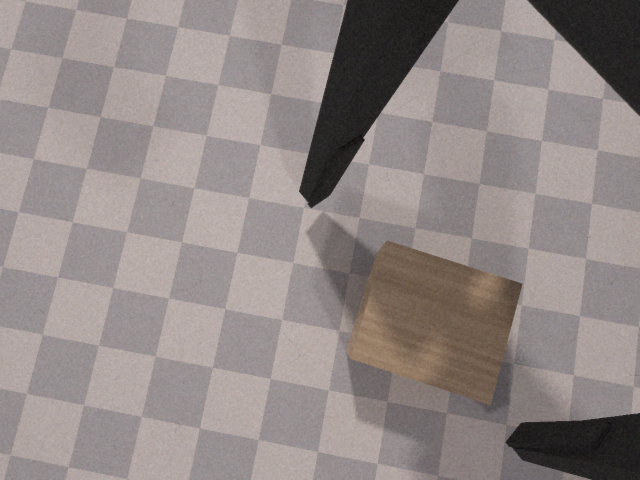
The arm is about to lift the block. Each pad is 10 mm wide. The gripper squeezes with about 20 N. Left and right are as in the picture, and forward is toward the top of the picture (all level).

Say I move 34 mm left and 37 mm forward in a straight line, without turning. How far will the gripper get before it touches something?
About 19 mm
